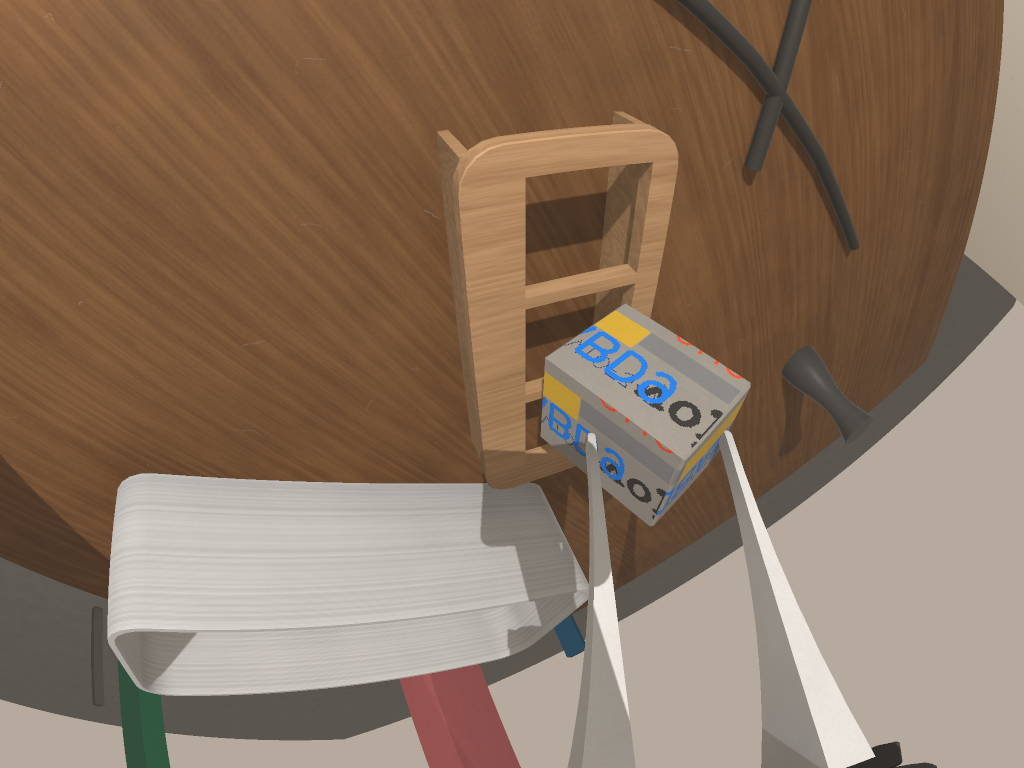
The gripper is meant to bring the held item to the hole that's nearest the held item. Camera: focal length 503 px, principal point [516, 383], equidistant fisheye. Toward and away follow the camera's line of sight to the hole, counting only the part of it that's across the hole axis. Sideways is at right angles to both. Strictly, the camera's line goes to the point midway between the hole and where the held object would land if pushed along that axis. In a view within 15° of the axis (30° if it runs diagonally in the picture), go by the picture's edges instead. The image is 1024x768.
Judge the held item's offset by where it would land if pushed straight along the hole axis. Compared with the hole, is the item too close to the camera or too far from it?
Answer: Too far

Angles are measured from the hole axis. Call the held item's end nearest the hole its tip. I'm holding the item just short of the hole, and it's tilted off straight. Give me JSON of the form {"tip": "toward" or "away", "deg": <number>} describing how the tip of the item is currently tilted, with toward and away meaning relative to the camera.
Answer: {"tip": "toward", "deg": 12}

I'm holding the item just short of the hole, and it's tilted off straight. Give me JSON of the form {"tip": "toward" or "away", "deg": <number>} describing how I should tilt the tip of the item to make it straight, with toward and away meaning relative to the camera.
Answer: {"tip": "away", "deg": 12}

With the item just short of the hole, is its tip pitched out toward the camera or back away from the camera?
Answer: Out toward the camera

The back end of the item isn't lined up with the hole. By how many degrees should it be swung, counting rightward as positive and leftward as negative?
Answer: -19°

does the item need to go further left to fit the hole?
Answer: no

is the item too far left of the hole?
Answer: yes
